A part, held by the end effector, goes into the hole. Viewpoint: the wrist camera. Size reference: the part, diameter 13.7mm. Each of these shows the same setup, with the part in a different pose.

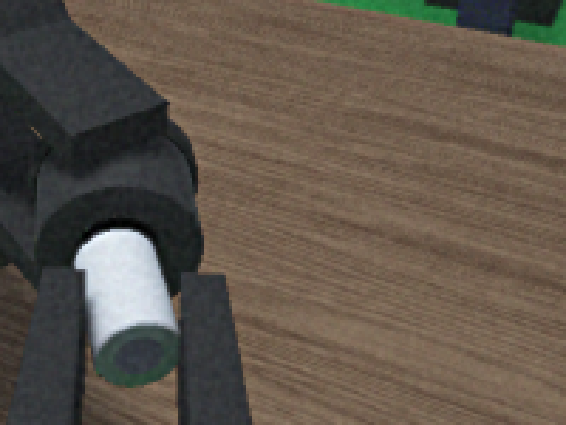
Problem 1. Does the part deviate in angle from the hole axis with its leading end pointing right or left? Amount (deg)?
Left, 7°

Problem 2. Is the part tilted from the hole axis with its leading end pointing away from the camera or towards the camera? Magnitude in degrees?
Towards, 1°

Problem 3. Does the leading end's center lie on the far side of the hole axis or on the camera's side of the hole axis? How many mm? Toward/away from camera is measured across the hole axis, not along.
Camera's side, 2.0 mm
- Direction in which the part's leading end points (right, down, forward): [-0.17, -0.47, 0.87]
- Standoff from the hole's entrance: 4.6 mm

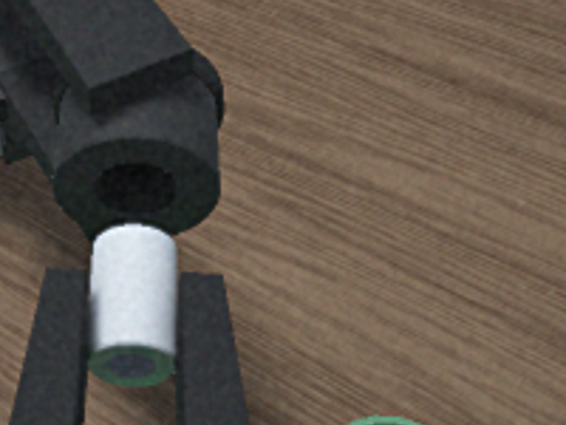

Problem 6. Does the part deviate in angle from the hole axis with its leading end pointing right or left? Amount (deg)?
0°

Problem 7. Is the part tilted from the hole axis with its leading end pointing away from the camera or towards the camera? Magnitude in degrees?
0°

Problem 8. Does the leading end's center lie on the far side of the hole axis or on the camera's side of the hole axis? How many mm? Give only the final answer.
Far side, 0.4 mm
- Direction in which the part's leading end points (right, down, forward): [0.04, -0.68, 0.73]
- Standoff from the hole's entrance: 11.6 mm

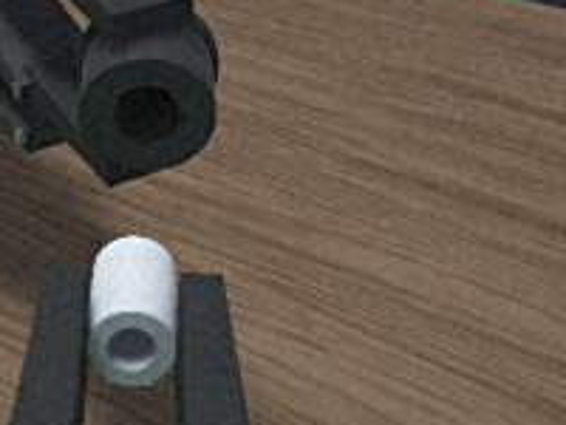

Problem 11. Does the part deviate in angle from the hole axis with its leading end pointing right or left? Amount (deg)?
0°

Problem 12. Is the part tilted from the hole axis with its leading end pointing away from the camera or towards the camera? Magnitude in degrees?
Away, 12°

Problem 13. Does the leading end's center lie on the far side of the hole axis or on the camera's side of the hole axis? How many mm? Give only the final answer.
Far side, 0.2 mm
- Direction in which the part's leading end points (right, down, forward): [0.04, -0.31, 0.95]
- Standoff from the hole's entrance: 45.2 mm

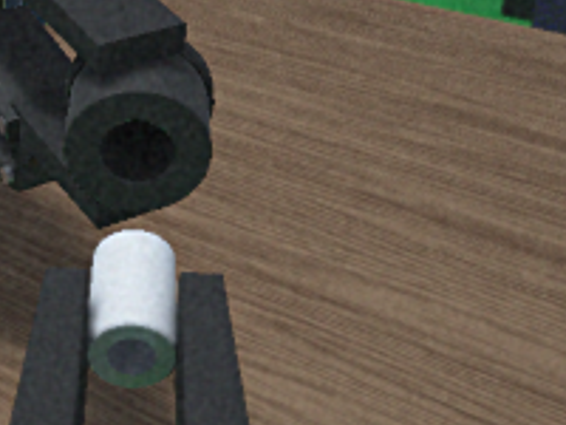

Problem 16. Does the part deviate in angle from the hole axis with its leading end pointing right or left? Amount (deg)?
0°

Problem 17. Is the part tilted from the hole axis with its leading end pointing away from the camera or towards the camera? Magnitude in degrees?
0°

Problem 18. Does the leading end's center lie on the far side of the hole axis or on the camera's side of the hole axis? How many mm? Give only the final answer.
0.0 mm
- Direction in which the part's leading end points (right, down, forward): [0.04, -0.47, 0.88]
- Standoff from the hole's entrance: 31.2 mm

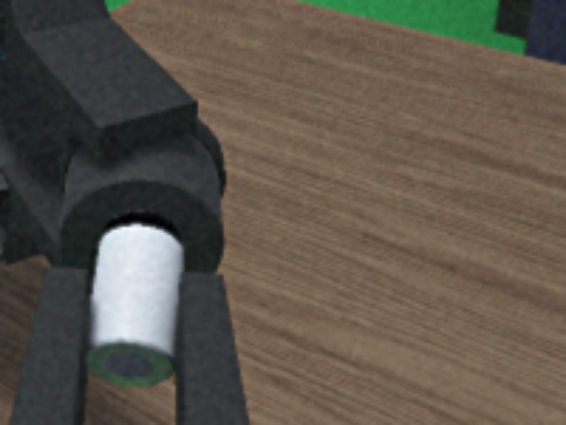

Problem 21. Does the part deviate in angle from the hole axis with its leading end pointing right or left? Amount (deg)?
Right, 4°

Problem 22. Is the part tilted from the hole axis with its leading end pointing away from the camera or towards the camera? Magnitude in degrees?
Towards, 14°

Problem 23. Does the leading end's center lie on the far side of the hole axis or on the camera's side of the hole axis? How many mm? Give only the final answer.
Camera's side, 6.2 mm
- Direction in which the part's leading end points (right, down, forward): [0.11, -0.66, 0.74]
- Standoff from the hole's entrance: 8.6 mm

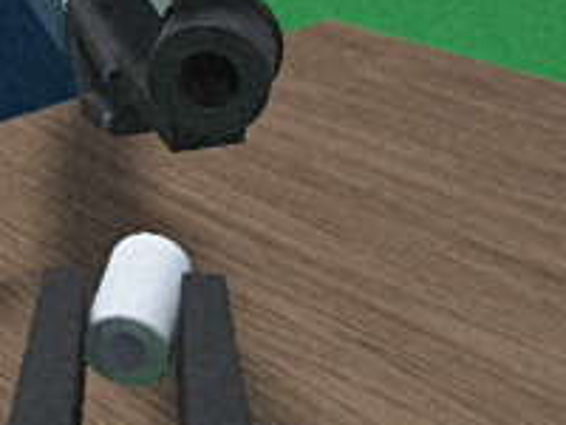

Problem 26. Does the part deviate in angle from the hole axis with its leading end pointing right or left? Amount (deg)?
0°

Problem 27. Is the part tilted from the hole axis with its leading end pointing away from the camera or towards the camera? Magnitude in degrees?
0°

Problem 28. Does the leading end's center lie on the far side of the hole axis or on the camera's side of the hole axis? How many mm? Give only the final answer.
Far side, 2.0 mm
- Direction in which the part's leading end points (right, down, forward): [0.22, -0.38, 0.90]
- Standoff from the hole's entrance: 69.4 mm

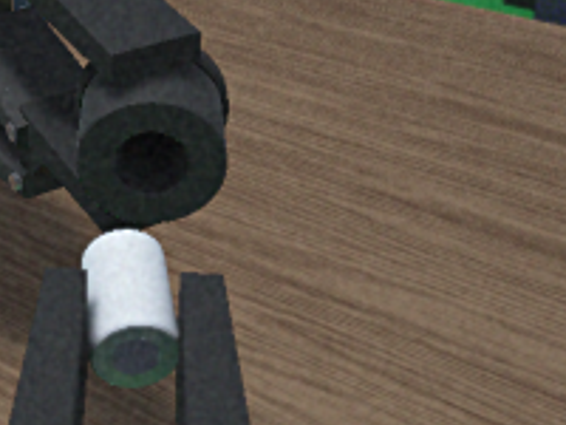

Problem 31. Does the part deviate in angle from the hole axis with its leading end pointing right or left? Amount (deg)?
Left, 7°

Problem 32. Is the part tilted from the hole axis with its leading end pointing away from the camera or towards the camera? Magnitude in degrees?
0°

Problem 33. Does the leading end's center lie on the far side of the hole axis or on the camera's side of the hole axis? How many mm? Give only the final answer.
0.0 mm
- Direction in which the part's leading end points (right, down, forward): [-0.08, -0.48, 0.87]
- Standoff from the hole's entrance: 27.0 mm

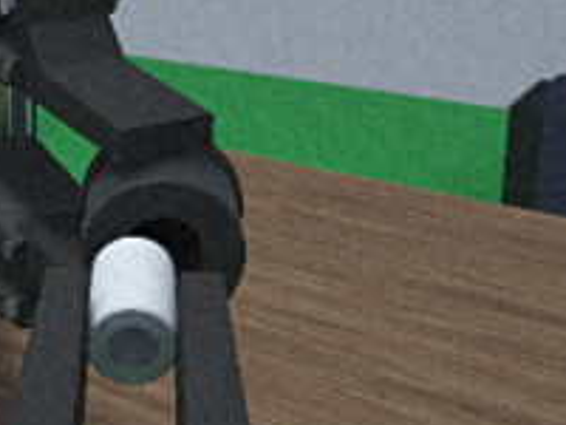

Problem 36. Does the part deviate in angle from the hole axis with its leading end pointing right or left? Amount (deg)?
0°

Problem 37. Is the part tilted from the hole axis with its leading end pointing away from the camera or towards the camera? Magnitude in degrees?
Towards, 1°

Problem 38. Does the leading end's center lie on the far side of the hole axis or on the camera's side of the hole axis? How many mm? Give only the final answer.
Camera's side, 1.2 mm
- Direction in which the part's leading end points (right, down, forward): [0.03, -0.28, 0.96]
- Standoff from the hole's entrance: 8.3 mm
